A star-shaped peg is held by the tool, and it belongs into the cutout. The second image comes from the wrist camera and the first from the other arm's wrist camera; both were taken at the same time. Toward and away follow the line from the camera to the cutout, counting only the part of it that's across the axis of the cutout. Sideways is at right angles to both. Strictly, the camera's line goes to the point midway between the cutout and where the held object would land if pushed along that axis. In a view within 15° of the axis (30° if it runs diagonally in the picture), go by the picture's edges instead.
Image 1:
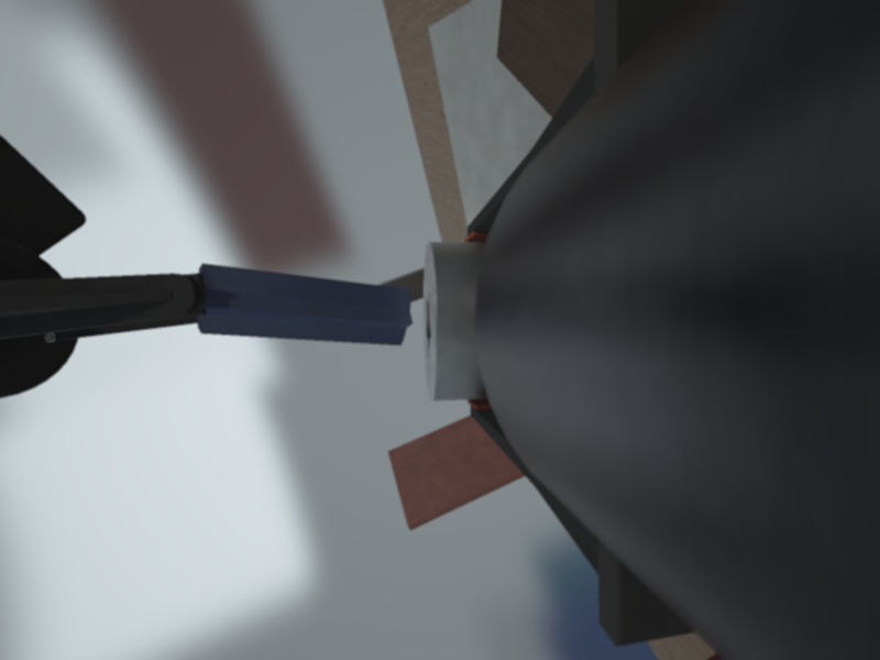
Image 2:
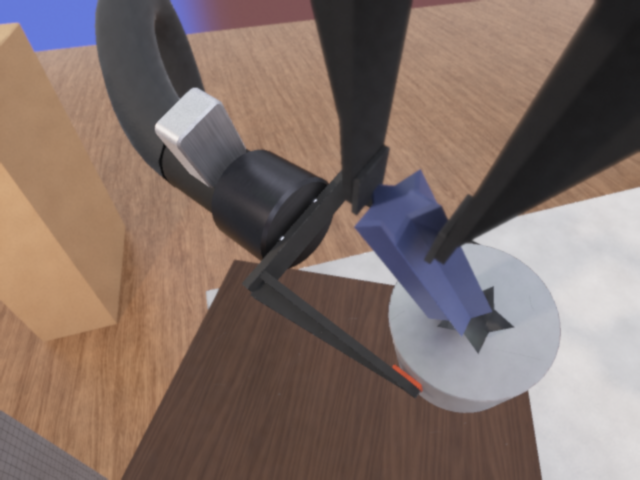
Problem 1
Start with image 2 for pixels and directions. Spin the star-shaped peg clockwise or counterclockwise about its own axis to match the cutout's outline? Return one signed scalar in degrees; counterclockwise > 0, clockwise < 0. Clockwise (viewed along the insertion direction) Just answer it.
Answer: -1
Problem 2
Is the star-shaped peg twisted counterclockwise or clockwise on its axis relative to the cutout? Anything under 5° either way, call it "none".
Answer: none
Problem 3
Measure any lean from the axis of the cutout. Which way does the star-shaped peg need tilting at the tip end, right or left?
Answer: Left
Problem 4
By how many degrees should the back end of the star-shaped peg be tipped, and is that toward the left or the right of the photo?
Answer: 18°, toward the right.
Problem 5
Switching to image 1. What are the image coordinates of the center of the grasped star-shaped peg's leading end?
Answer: [405, 315]
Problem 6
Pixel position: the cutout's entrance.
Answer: [428, 323]
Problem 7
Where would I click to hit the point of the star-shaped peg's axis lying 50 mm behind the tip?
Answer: [291, 304]
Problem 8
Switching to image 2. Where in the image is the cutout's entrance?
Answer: [473, 315]
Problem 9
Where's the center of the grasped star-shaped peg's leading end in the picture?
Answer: [458, 306]
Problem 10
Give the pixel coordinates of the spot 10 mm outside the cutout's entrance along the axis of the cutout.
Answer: [476, 309]
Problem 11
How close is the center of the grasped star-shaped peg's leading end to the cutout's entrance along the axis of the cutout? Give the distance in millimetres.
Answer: 11.2 mm
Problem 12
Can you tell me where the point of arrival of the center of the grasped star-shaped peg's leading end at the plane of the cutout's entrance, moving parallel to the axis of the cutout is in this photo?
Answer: [456, 314]
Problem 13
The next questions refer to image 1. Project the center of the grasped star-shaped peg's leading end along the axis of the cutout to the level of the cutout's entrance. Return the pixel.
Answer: [429, 315]
